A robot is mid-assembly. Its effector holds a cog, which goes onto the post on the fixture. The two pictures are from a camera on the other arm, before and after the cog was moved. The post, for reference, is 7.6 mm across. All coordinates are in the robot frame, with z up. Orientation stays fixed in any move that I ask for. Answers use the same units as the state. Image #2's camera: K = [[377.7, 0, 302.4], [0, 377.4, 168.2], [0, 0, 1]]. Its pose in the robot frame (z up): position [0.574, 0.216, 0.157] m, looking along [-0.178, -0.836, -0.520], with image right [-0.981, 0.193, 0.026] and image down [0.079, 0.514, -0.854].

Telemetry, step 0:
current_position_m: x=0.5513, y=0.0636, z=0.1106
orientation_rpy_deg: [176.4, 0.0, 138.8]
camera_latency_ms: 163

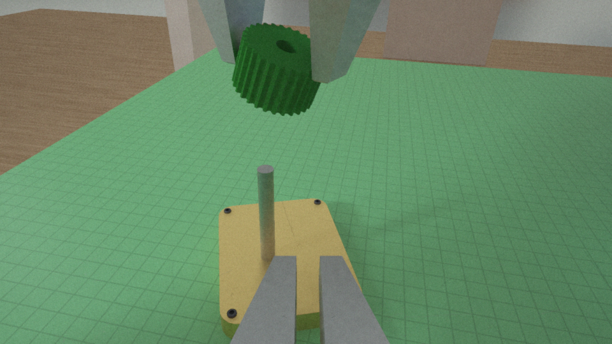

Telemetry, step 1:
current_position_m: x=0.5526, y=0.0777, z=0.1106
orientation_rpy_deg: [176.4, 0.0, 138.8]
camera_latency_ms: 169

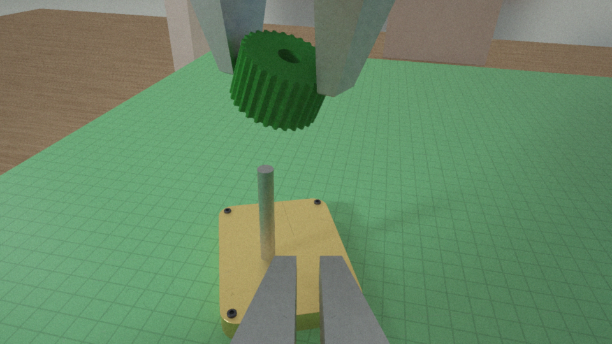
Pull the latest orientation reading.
[176.4, 0.0, 138.8]
